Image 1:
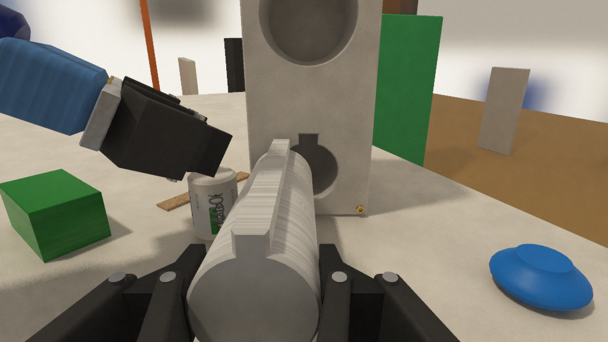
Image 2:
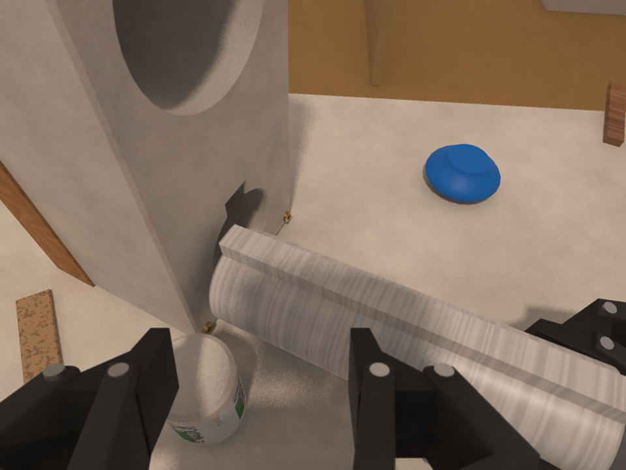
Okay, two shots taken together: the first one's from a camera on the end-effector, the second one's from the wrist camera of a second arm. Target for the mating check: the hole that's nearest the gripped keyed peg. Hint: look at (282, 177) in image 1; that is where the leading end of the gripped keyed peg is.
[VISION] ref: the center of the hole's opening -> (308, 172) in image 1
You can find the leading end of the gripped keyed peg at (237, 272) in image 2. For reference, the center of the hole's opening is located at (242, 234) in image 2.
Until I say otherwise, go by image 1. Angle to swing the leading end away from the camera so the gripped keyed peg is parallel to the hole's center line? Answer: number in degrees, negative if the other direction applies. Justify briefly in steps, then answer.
Leading end at (282, 177)
50 mm back along its center line: (276, 203)
If it were straight, that would be at (277, 210)
The difference has a component of 7.3 px towards the camera
At about 1.61 px/mm, that's 7.3 / 1.61 = 4.5 mm
Its tail end leans asin(4.5 / 50) = 5° that way, so its leading end points away from the camera
=> -5

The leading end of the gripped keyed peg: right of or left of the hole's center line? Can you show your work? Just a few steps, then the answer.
Leading end at (282, 177), hole at (308, 172)
Gap along the axis ≈ 8.7 mm
Pushed straight in, it lands at (283, 172)
Its miss has a component of 24.8 px left
Scale that way ≈ 1.39 px/mm
Offset = 24.8 / 1.39 = 17.8 mm
=> left
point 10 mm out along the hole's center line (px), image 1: (308, 177)
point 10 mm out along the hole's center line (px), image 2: (261, 243)
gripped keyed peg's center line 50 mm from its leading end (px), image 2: (344, 318)
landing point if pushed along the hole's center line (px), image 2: (220, 264)
